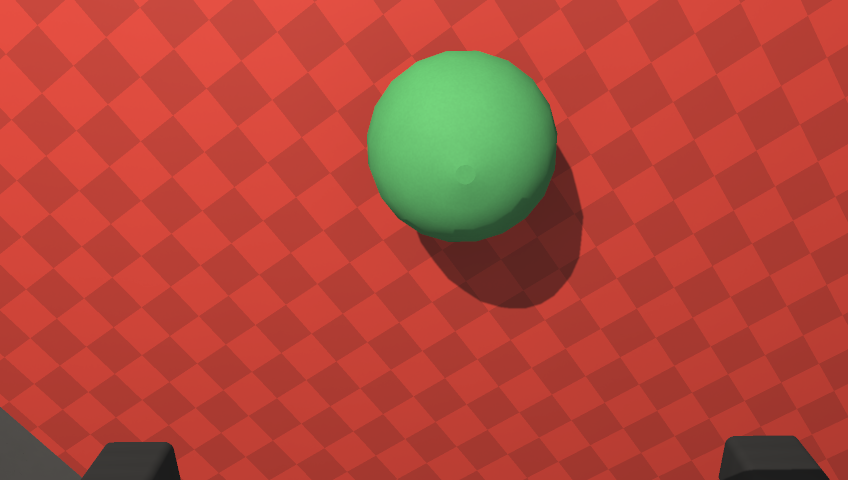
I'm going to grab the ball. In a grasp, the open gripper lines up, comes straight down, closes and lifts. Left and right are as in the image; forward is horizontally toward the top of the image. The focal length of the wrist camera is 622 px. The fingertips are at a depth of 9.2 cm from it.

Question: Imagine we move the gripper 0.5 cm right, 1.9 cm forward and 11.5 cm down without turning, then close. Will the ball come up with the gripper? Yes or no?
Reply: Yes
